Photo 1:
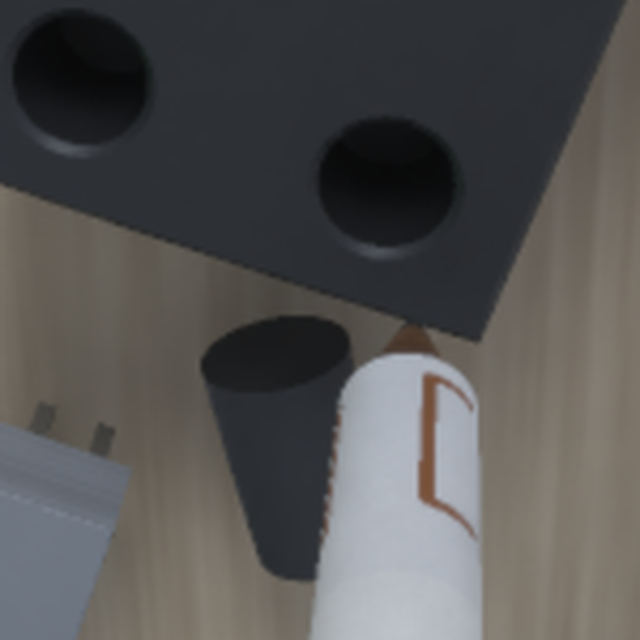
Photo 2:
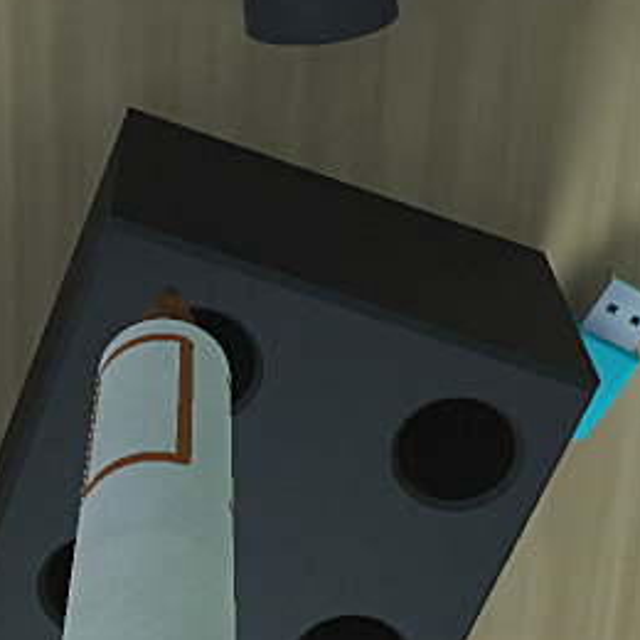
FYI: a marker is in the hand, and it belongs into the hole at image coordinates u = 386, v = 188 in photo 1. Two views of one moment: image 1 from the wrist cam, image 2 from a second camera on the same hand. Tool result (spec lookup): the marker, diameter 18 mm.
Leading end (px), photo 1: [412, 322]
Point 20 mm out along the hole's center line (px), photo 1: [381, 251]
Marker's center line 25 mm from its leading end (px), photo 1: [408, 413]
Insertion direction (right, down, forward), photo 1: [-0.02, -0.35, 0.94]
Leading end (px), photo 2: [169, 289]
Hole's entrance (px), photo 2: [194, 367]
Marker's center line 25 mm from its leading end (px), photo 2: [164, 376]
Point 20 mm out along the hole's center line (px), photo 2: [191, 436]
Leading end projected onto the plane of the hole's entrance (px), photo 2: [171, 268]
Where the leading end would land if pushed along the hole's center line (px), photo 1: [413, 298]
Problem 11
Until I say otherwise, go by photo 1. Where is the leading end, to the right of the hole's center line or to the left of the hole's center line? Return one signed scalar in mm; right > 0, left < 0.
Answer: 4.7
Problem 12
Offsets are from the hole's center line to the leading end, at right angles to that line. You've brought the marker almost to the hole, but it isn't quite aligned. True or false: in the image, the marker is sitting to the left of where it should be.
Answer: False
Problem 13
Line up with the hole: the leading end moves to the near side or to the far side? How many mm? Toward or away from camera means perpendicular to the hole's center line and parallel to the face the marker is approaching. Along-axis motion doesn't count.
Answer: 17.4 mm to the near side
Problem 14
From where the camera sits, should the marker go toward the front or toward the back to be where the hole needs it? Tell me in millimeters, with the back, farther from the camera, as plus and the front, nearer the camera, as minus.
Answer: -17.4 mm
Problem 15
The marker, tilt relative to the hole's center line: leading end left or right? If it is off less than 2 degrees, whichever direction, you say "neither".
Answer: neither
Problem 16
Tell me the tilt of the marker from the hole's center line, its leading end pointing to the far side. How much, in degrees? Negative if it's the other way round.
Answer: 1
